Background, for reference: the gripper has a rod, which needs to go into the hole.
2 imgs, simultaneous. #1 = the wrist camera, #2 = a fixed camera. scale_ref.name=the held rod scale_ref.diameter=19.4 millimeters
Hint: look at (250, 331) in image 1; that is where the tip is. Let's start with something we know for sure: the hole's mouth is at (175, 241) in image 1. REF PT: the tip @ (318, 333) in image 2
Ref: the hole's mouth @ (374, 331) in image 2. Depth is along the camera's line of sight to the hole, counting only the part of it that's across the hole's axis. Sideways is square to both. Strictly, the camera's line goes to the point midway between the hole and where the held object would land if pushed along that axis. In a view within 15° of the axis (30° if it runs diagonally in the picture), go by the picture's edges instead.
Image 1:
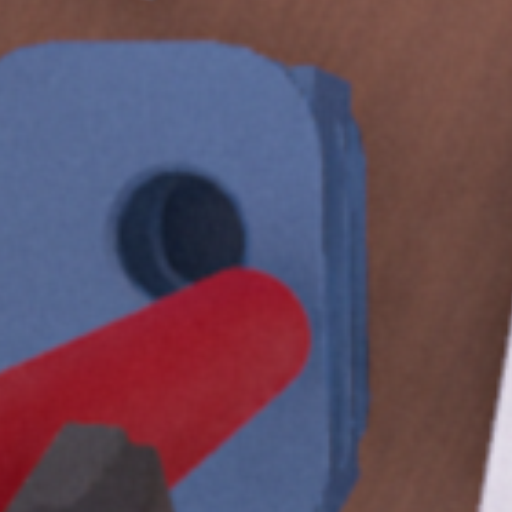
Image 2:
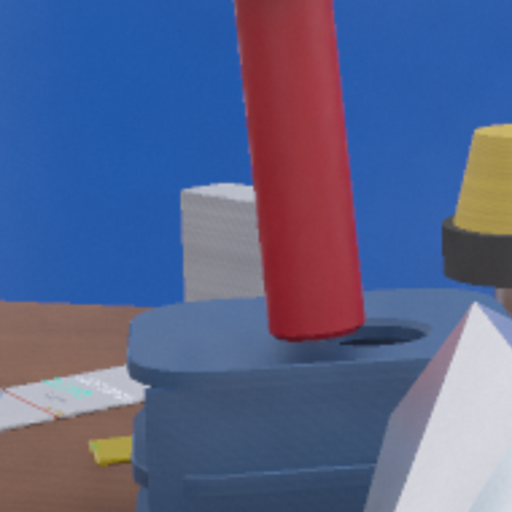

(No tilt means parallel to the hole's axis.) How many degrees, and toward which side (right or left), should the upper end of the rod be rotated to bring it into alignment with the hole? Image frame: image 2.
4° to the right

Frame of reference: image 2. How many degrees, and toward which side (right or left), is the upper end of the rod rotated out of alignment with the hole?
4° to the left

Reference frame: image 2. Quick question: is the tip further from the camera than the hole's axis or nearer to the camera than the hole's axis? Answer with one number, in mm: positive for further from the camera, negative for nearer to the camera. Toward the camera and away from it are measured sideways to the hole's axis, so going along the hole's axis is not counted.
-13.8

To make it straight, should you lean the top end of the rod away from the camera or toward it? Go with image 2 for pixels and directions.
toward

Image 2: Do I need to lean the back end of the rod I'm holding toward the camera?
Yes.
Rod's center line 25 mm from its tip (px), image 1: (188, 371)
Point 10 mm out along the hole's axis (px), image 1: (153, 246)
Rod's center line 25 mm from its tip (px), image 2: (305, 210)
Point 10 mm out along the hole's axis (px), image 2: (373, 284)
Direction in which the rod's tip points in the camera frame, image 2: [0.10, 0.99, 0.06]
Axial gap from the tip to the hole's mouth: 3.5 mm
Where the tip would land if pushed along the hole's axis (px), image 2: (318, 350)
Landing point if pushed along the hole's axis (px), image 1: (256, 327)

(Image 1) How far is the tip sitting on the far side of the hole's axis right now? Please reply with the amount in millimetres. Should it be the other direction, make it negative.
-7.4

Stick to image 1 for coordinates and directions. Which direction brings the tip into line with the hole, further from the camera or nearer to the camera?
Further

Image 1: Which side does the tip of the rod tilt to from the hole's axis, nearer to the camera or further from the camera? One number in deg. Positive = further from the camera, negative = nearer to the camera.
-5

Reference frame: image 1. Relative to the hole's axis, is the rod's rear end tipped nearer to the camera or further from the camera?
Further
